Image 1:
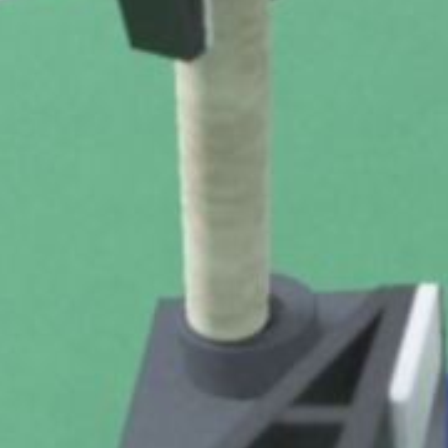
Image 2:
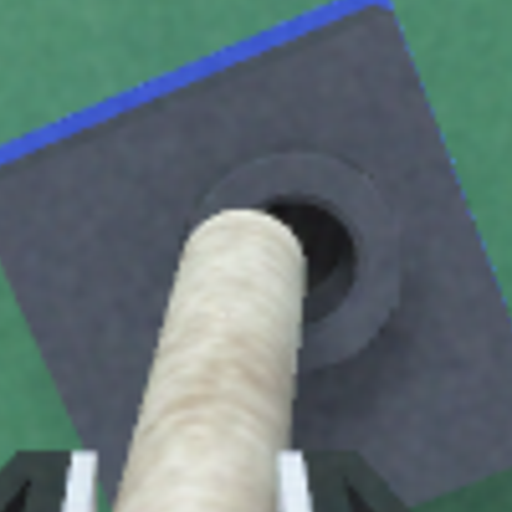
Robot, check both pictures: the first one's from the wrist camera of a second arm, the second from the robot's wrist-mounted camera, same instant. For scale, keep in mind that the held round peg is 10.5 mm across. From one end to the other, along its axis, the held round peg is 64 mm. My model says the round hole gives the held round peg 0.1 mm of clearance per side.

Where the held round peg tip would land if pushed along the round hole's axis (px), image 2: [243, 262]
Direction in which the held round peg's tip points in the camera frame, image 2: [0.09, -0.45, 0.89]
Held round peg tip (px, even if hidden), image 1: [228, 319]
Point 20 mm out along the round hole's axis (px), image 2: [309, 310]
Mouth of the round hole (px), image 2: [294, 266]
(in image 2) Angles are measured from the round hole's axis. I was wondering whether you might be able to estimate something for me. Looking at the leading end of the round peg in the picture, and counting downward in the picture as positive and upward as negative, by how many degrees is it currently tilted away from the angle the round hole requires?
-10°
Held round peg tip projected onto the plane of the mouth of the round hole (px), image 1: [229, 325]
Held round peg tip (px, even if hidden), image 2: [244, 264]
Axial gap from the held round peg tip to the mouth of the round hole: 0.9 mm
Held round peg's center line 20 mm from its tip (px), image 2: [227, 354]
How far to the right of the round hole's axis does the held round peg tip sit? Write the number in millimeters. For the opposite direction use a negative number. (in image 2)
-4.4
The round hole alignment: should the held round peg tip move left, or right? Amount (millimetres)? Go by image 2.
4.4 mm right
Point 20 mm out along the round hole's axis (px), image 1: [227, 181]
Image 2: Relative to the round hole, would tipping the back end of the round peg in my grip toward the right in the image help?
Yes
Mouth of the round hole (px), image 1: [246, 308]
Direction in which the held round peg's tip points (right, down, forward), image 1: [-0.15, 0.71, 0.68]
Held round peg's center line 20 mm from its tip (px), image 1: [225, 205]
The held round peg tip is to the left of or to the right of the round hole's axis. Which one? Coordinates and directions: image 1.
Left
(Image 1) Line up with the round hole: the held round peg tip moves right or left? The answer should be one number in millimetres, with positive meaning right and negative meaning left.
+2.7
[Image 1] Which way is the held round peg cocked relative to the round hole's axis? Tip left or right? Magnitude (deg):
6° left
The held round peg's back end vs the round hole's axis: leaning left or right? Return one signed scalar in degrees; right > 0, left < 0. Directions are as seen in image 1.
+6
